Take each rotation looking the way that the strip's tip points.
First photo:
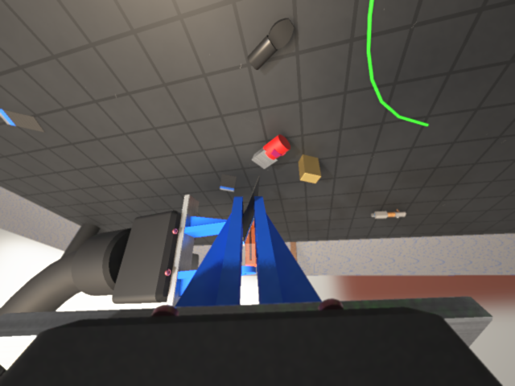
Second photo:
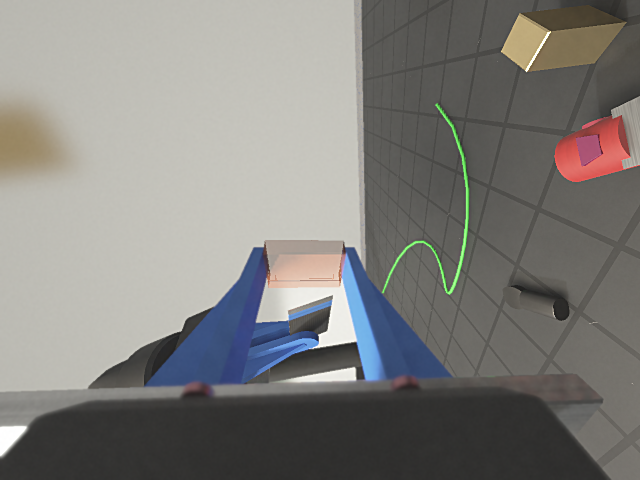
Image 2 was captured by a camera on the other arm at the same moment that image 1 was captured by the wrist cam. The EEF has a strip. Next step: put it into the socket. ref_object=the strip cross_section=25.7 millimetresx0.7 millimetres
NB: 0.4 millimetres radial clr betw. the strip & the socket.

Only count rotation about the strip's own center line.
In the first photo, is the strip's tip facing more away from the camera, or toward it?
Away

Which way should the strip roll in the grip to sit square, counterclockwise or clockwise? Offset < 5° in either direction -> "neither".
Counterclockwise
